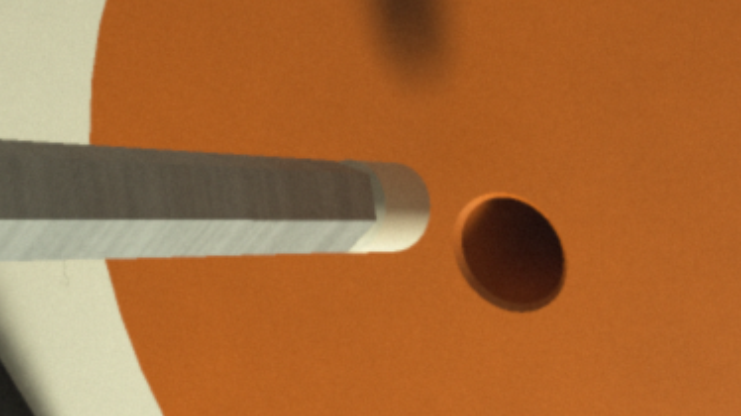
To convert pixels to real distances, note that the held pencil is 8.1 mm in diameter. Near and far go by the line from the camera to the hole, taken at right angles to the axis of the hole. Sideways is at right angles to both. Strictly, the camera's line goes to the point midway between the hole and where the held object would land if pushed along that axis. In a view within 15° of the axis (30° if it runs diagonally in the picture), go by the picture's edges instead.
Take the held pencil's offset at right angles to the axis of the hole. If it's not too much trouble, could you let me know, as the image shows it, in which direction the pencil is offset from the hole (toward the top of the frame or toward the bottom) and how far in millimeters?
Toward the top of the frame, 9.4 mm
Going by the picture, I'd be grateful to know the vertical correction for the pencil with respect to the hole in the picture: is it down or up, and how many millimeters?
Down, 9.4 mm
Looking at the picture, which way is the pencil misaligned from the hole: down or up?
Up
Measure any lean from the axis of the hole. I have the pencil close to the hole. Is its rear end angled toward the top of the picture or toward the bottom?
Top
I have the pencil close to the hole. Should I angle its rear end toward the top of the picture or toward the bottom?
Bottom
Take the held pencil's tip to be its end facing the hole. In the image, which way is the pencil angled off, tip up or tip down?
Tip down
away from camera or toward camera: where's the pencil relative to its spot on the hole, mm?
away from camera, 1.9 mm
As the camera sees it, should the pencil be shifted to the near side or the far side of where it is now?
the near side
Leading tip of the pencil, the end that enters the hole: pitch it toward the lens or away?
Toward the lens
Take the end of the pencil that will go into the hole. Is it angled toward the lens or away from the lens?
Away from the lens
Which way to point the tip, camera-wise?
Toward the camera.
